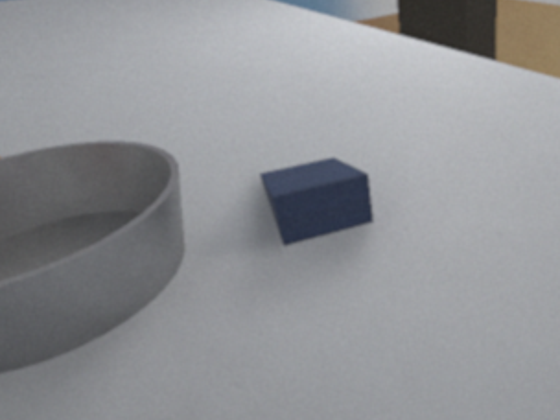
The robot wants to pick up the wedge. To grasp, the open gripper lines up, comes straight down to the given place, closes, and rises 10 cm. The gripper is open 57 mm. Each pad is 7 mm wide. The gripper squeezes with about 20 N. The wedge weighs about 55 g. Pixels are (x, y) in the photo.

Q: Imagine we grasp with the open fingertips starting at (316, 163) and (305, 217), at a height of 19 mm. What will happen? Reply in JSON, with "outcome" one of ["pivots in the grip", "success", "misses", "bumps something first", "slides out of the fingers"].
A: {"outcome": "slides out of the fingers"}
